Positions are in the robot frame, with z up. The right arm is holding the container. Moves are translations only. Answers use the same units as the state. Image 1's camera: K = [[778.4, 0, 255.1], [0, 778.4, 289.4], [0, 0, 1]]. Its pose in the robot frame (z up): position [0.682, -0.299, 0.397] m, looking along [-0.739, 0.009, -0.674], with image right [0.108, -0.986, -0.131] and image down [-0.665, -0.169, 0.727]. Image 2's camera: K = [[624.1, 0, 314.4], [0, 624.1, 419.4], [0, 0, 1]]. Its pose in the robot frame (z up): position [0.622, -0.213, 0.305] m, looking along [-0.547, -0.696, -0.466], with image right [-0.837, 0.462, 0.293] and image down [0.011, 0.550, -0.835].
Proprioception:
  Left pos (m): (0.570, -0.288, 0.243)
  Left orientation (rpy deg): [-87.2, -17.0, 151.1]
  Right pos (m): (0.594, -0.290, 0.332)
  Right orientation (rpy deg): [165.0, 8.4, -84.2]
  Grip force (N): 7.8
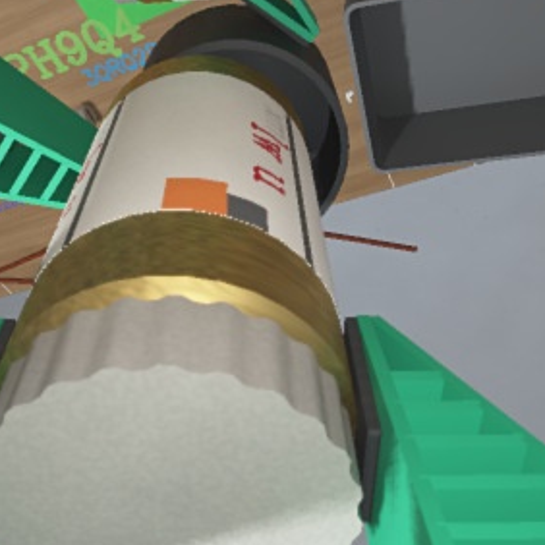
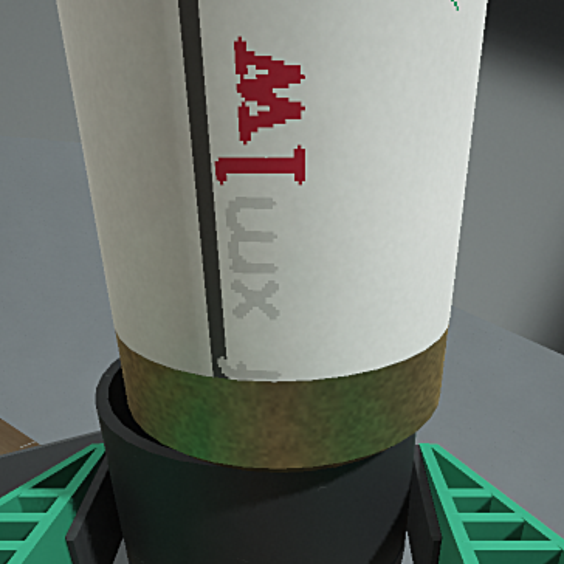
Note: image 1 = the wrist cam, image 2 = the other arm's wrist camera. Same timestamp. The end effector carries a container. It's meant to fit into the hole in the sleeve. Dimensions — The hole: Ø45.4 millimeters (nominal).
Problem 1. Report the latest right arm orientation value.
[165.0, 8.4, -84.2]
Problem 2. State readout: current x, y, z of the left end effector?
(0.570, -0.288, 0.243)
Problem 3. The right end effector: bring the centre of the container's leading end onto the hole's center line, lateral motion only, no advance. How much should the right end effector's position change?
(0.001, -0.007, -0.001)
